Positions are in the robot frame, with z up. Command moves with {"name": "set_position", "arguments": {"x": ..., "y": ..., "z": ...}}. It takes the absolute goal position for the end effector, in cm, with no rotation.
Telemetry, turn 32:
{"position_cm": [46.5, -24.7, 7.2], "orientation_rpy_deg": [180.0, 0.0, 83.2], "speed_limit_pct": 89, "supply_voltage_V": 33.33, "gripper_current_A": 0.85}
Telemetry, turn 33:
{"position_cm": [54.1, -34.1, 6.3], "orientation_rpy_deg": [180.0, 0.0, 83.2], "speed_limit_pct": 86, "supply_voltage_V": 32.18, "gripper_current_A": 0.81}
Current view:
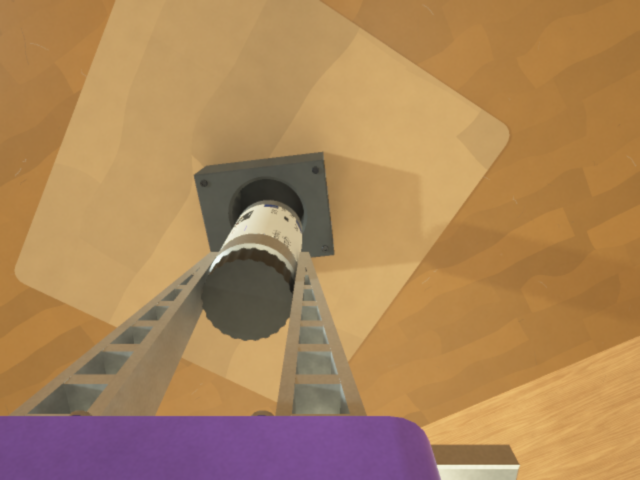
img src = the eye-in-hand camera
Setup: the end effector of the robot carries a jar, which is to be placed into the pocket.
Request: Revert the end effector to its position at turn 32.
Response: {"name": "set_position", "arguments": {"x": 46.5, "y": -24.7, "z": 7.2}}
